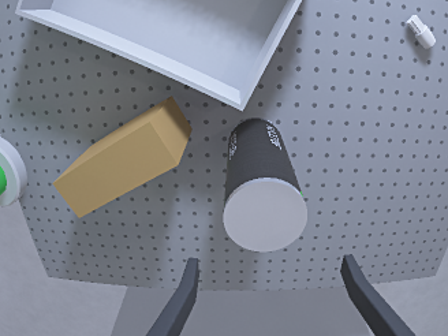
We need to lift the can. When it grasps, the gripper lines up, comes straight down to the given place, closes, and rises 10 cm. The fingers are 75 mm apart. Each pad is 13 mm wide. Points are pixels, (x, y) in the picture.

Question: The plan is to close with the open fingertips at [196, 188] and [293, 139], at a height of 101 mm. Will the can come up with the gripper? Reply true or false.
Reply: false
